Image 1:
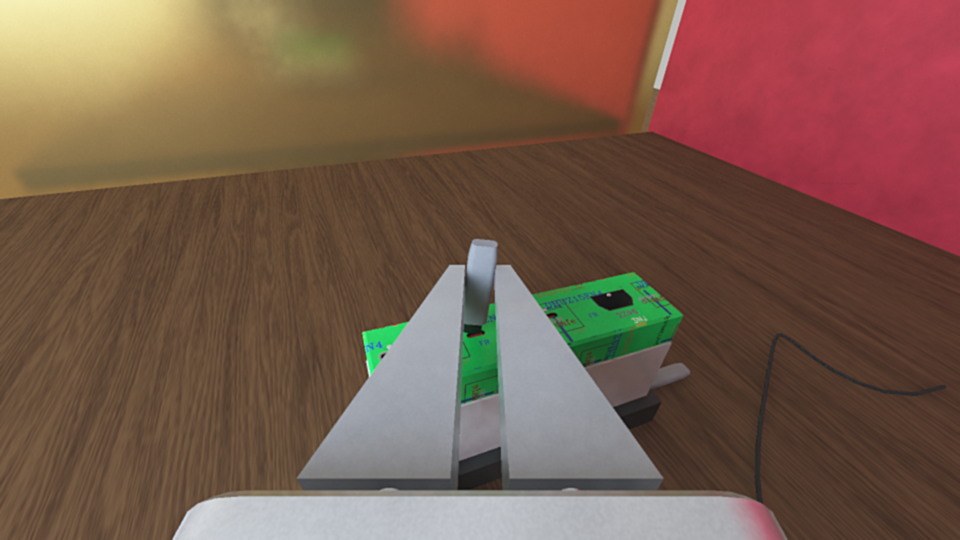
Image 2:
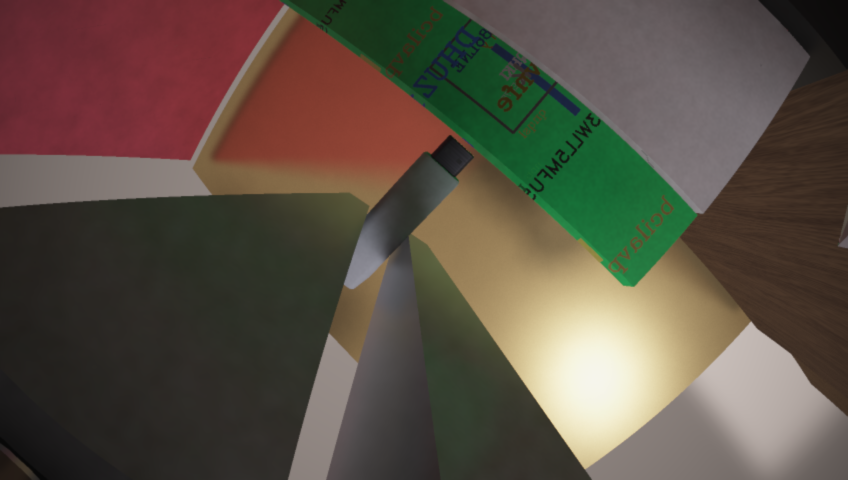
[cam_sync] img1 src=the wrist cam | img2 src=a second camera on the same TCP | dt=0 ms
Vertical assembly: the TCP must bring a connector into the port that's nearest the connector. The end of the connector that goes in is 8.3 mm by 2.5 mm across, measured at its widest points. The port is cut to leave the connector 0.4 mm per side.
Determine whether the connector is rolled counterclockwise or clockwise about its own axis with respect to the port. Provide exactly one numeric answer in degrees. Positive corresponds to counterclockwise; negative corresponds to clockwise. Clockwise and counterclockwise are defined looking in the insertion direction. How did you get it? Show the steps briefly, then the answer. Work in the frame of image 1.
Across its tip, its midline runs from (463, 331) to (481, 332)
Matched to the port, that would run from (463, 333) to (480, 330)
So it's rolled about 21° clockwise
=> -21
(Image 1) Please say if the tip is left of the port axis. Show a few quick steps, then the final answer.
Tip at (472, 331), port at (475, 334)
Gap along the axis ≈ 2.0 mm
Pushed straight in, it lands at (471, 334)
Its miss has a component of 3.7 px left
Scale that way ≈ 2.17 px/mm
Offset = 3.7 / 2.17 = 1.7 mm
=> yes
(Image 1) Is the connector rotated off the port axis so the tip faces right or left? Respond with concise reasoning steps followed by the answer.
Tip at (472, 331)
30 mm back along its center line: (479, 279)
If it were straight, that would be at (474, 279)
The difference has a component of 4.9 px right
At about 2.42 px/mm, that's 4.9 / 2.42 = 2.0 mm
Its back end leans asin(2.0 / 30) = 4° that way, so its tip points left
=> left
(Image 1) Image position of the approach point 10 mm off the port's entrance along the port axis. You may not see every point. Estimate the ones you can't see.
(476, 318)
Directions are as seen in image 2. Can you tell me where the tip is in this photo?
(462, 145)
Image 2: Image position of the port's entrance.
(462, 134)
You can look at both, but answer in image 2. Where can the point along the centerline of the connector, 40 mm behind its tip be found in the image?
(358, 257)
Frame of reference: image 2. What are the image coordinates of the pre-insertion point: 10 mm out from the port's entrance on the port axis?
(436, 165)
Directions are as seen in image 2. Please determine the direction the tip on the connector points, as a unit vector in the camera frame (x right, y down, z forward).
[0.67, -0.68, -0.28]
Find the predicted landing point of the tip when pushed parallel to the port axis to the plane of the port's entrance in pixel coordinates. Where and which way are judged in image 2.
(467, 139)
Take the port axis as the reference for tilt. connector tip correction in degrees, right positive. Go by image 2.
-4
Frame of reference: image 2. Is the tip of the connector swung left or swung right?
It's swung right.
